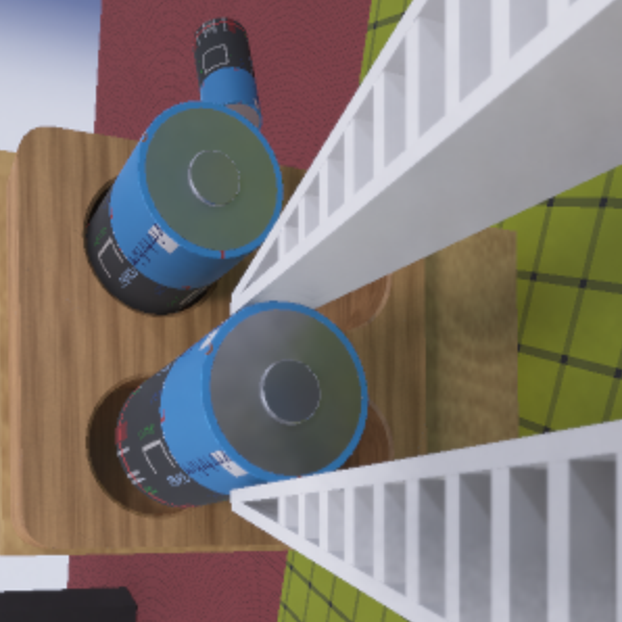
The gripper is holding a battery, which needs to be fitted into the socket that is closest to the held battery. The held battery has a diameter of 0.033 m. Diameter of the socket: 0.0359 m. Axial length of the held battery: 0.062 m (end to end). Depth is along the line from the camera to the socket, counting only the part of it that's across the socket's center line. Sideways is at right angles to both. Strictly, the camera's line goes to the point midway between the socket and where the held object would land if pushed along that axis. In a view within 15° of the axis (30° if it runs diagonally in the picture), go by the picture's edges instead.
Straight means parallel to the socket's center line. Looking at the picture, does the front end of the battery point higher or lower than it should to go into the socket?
lower

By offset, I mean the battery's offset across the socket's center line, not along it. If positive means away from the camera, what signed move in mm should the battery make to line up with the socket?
-2 mm

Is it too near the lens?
No

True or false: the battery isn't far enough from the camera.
False
